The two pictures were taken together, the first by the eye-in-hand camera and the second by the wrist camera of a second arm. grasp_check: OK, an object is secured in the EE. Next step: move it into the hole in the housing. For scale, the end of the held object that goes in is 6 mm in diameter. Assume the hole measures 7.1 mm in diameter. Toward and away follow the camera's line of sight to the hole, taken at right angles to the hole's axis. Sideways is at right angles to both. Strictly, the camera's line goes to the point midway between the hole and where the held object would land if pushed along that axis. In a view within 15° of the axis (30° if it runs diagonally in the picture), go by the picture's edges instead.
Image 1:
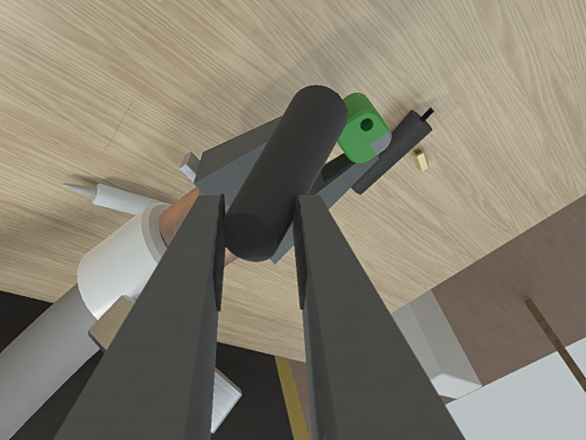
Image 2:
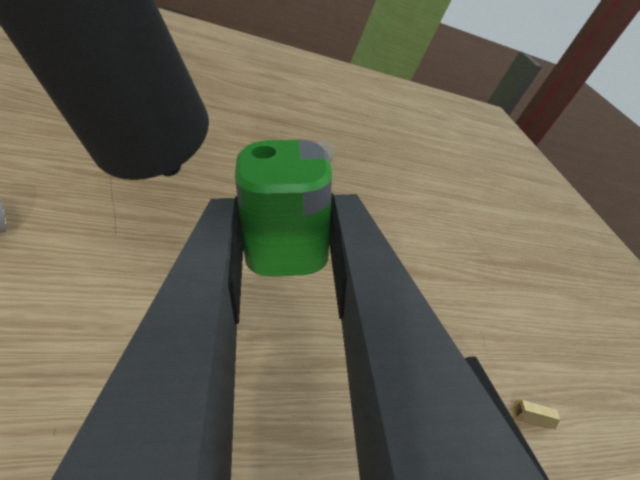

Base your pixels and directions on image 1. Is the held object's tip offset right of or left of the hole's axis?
left
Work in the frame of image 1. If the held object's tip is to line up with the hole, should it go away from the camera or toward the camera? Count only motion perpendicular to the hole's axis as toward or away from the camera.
away
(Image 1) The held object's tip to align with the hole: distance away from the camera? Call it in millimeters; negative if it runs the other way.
22.3
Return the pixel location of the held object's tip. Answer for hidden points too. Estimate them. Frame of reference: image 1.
(324, 103)
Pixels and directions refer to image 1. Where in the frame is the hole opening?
(366, 124)
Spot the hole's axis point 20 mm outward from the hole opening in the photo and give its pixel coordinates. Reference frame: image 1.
(375, 139)
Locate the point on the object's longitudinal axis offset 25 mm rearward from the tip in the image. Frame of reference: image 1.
(312, 124)
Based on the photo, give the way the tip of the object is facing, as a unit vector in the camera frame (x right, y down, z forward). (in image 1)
[0.27, -0.59, 0.76]
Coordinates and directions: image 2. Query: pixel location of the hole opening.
(263, 152)
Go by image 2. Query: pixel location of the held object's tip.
(170, 168)
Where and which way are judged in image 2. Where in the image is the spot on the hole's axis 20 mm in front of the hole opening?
(258, 83)
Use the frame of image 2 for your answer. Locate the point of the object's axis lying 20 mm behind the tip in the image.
(138, 111)
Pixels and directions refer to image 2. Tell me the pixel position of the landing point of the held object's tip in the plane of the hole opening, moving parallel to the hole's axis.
(172, 176)
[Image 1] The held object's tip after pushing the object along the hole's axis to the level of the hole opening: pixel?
(323, 102)
